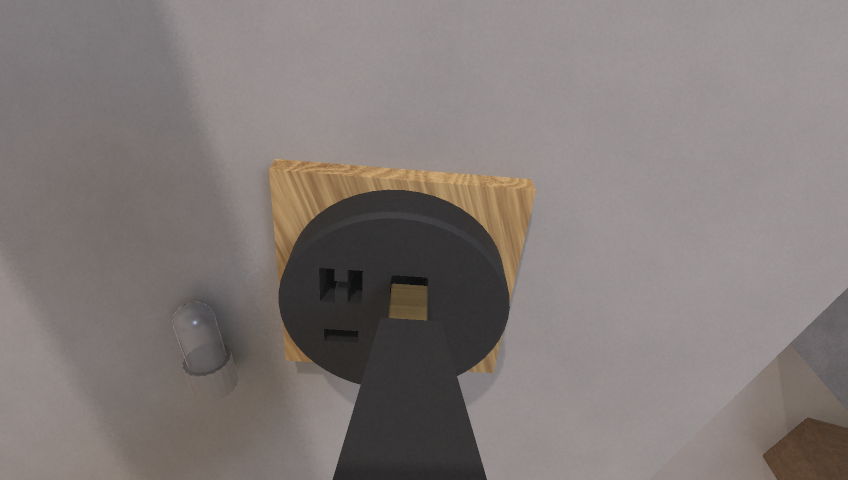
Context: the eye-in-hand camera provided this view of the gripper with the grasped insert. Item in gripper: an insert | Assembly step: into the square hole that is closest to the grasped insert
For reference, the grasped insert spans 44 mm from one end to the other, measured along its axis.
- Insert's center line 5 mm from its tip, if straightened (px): (407,308)
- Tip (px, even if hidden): (408,297)
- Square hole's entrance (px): (408,291)
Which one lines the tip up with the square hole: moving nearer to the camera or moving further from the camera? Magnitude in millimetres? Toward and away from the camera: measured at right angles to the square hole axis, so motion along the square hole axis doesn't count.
0.3 mm further
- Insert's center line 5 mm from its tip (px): (407,308)
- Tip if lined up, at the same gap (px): (408,298)
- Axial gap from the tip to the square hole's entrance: 3.4 mm
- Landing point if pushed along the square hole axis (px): (408,290)
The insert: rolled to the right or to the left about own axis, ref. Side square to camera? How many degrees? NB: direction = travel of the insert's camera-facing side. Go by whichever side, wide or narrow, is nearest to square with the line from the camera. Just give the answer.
2° right
